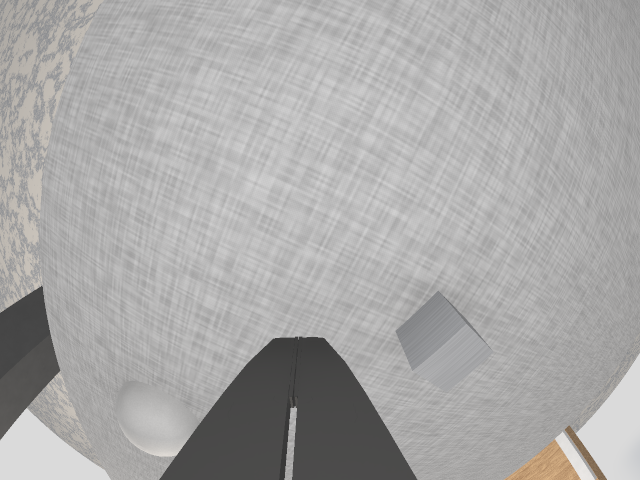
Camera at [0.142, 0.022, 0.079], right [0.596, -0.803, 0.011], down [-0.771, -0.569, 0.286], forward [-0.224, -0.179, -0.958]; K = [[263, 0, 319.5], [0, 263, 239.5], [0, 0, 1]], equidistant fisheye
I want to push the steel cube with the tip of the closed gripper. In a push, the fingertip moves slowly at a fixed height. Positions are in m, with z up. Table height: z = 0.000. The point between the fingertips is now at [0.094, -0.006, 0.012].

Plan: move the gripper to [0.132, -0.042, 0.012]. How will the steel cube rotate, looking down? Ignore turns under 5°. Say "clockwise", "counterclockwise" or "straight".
clockwise
